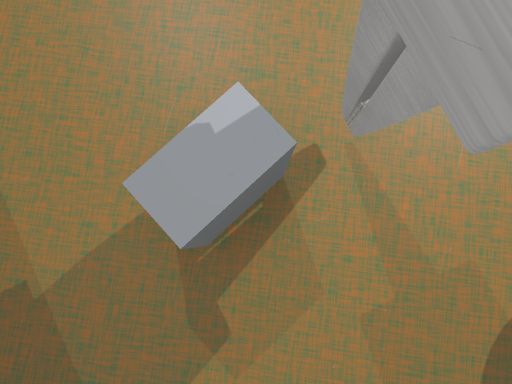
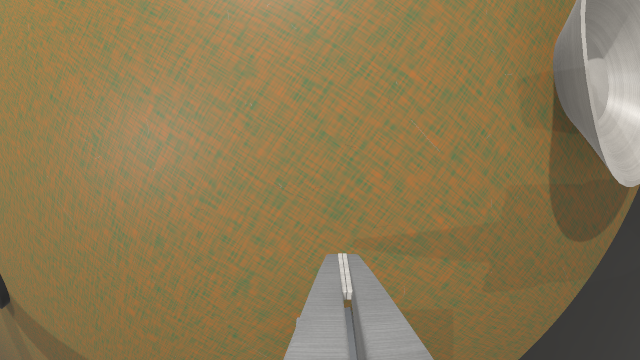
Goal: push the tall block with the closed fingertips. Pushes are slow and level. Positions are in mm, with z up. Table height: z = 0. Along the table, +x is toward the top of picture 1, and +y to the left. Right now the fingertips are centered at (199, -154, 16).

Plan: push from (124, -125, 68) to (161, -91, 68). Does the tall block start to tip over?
Yes
